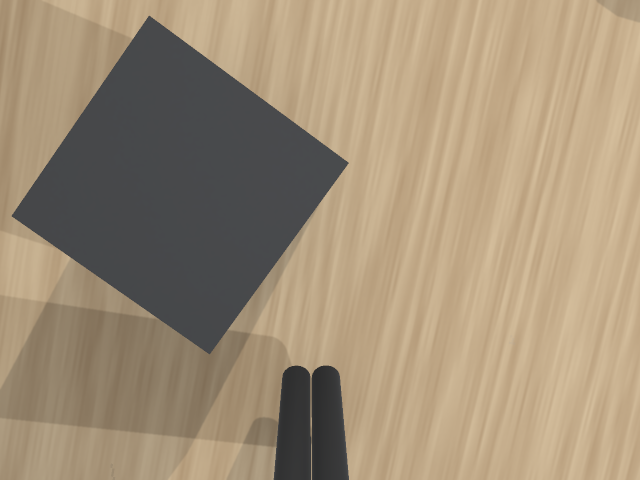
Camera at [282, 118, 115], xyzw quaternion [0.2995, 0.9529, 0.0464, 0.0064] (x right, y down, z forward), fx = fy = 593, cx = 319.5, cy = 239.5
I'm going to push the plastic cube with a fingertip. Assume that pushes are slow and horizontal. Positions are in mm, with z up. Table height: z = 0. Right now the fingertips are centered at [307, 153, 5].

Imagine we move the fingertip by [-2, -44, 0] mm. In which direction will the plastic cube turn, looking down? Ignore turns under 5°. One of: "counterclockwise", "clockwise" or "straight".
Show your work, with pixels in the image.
The push goes from [311, 413] to [185, 219].
In the image, it goes mostly up.
The center of mass is at [202, 188]. Projected to the push's height, it's at [213, 188].
The push's line passes left of the center of mass.
Pushing up, left of the center of mass, turns it clockwise.
Answer: clockwise
